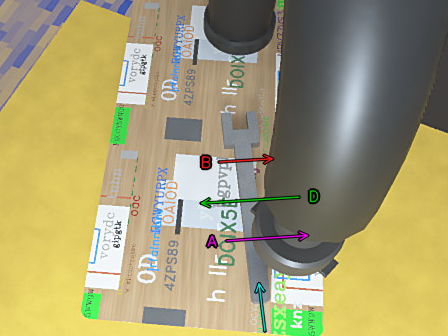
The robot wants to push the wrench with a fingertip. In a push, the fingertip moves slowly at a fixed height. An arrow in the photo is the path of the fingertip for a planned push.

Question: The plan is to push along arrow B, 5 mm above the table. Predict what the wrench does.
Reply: It slides, and turns clockwise by about 25° (seen from above).
